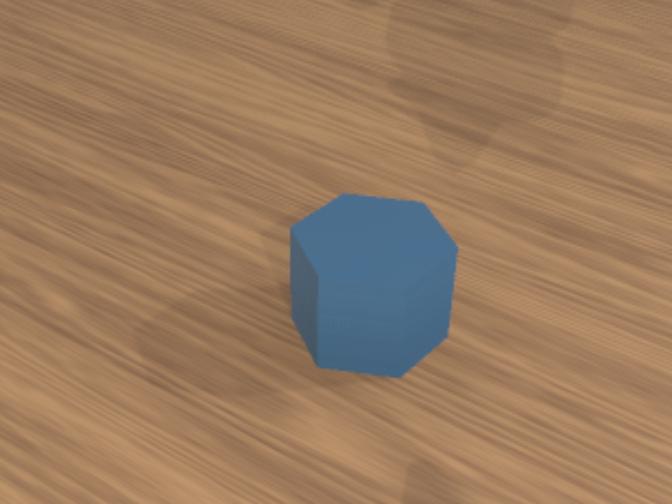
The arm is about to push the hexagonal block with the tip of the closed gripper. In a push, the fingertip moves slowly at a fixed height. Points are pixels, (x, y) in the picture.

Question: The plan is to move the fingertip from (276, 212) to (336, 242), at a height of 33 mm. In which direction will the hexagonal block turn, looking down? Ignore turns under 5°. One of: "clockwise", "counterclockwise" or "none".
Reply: none
